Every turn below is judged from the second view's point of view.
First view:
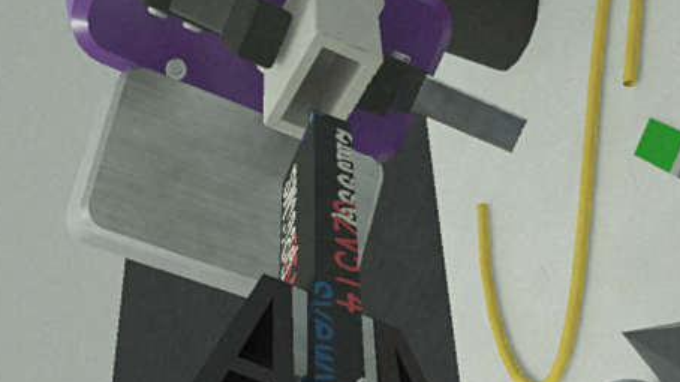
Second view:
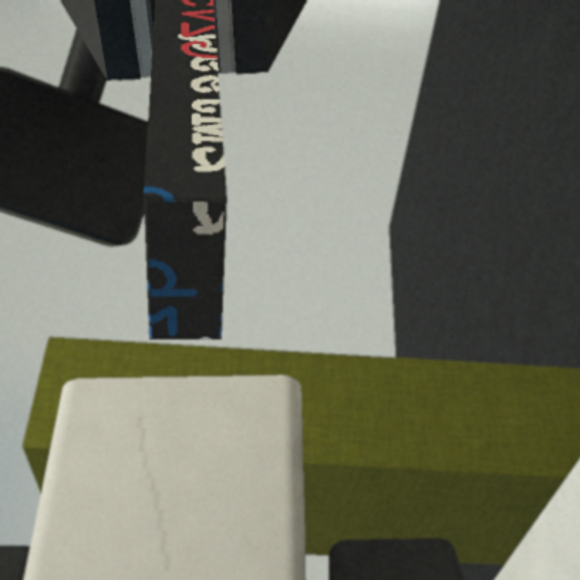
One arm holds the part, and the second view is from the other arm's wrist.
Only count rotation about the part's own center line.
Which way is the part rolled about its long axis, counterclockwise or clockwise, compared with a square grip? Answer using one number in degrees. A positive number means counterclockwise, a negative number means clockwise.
-6
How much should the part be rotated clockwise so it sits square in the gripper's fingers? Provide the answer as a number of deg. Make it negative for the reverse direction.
-6
